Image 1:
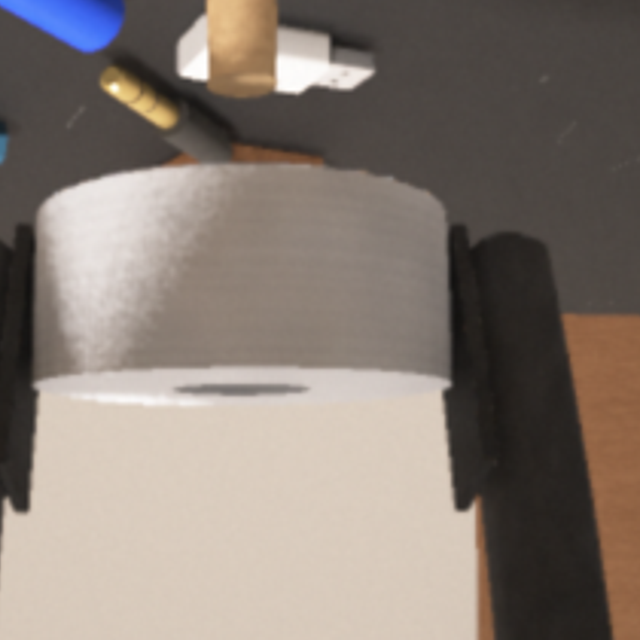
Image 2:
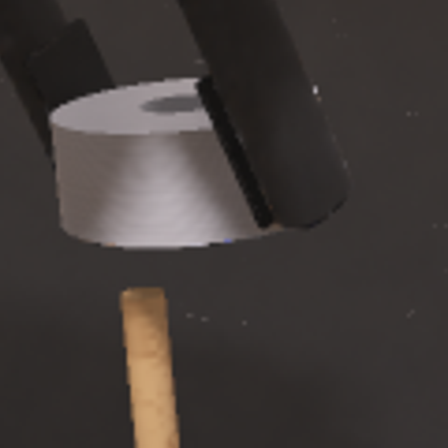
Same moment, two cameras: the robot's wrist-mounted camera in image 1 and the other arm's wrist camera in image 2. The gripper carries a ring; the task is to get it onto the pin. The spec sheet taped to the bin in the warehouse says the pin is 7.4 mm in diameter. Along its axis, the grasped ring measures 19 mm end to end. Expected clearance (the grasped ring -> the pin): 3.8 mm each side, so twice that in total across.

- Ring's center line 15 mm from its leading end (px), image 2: (185, 125)
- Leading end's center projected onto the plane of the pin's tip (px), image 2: (199, 275)
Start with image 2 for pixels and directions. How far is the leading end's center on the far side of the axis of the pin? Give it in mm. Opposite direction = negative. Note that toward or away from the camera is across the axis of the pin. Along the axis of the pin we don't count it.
+7.7
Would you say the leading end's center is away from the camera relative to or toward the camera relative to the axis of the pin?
Away
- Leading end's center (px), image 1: (241, 219)
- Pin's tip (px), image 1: (242, 84)
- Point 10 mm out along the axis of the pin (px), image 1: (243, 178)
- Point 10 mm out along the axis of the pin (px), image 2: (136, 236)
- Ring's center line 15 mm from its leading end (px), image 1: (241, 354)
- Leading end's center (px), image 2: (193, 211)
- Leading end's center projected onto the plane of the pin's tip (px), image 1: (240, 123)
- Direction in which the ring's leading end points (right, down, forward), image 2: [0.11, 0.97, 0.22]
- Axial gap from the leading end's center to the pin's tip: 11.2 mm
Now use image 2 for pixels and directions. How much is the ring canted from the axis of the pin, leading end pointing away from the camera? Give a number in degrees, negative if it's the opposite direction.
0
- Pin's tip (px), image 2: (142, 293)
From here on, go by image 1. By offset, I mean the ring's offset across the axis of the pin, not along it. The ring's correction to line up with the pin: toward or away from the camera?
Toward
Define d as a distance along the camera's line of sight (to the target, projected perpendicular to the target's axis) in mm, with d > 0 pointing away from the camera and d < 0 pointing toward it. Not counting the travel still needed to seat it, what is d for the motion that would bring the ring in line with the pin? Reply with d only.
-12.5
